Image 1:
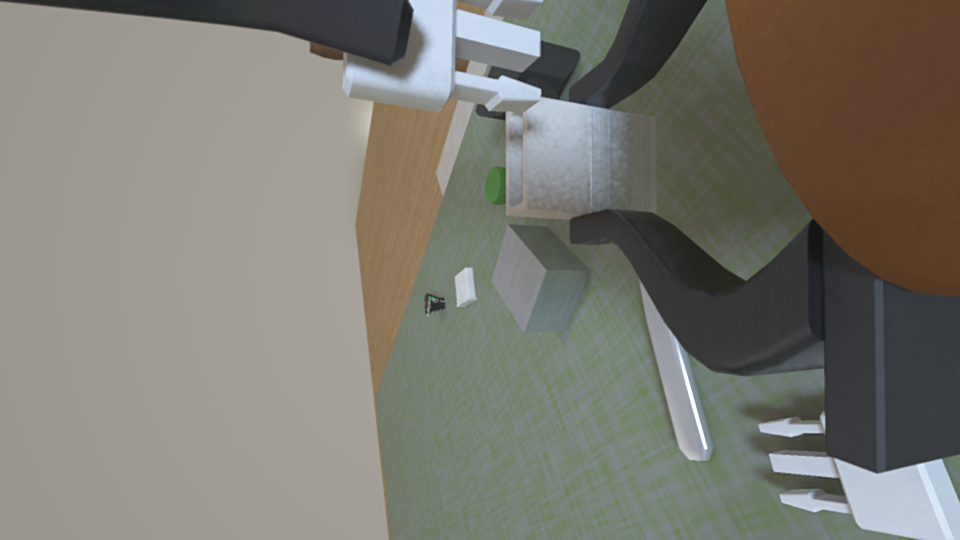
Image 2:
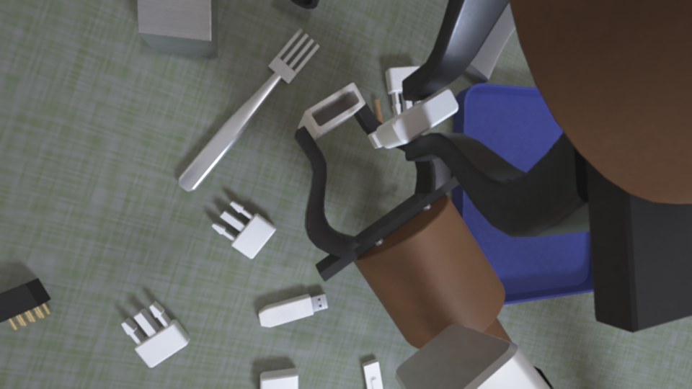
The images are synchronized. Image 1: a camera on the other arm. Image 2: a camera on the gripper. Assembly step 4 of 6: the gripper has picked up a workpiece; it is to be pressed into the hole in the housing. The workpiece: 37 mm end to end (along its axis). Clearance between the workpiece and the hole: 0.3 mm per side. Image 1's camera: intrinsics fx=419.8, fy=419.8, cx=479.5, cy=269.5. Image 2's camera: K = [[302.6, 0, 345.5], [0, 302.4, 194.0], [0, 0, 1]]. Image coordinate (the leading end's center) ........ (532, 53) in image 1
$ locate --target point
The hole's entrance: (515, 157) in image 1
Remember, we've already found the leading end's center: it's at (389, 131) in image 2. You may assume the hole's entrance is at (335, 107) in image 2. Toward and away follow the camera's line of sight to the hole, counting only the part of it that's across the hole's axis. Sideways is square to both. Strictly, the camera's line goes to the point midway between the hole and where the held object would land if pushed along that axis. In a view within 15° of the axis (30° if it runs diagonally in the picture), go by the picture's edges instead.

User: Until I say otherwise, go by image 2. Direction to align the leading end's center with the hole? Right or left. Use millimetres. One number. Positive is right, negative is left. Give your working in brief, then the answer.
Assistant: Leading end at (389, 131), hole at (335, 107)
Gap along the axis ≈ 8.1 mm
Pushed straight in, it lands at (383, 133)
Its miss has a component of 47.5 px right
Scale that way ≈ 1.89 px/mm
Offset = 47.5 / 1.89 = 25.1 mm
Answer: -25.1
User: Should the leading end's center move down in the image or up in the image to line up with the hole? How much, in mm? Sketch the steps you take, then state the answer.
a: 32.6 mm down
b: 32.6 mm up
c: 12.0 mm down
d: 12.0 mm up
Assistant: Leading end at (389, 131), hole at (335, 107)
Gap along the axis ≈ 8.1 mm
Pushed straight in, it lands at (383, 133)
Its miss has a component of 23.8 px down in the image
Scale that way ≈ 1.98 px/mm
Offset = 23.8 / 1.98 = 12.0 mm
Answer: d
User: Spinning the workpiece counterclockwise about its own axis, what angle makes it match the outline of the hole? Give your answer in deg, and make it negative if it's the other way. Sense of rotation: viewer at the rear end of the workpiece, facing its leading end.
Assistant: 1
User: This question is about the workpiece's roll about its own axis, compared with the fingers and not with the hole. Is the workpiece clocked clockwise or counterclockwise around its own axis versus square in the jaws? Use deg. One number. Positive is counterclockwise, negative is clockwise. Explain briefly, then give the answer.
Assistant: Across its leading end, its midline runs from (385, 124) to (392, 137)
Square in the fingers, that would run from (389, 123) to (389, 138)
So it's rolled about 30° counterclockwise
Answer: 30
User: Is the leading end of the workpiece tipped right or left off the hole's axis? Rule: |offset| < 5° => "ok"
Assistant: ok
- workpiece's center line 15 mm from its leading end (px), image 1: (464, 36)
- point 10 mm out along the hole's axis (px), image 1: (480, 153)
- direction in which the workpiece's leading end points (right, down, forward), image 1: [0.92, 0.02, 0.38]
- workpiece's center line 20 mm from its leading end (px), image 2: (407, 123)
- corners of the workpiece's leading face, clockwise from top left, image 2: (367, 135), (403, 113), (410, 126), (374, 148)
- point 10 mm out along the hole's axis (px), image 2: (340, 102)
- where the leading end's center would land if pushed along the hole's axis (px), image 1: (566, 60)
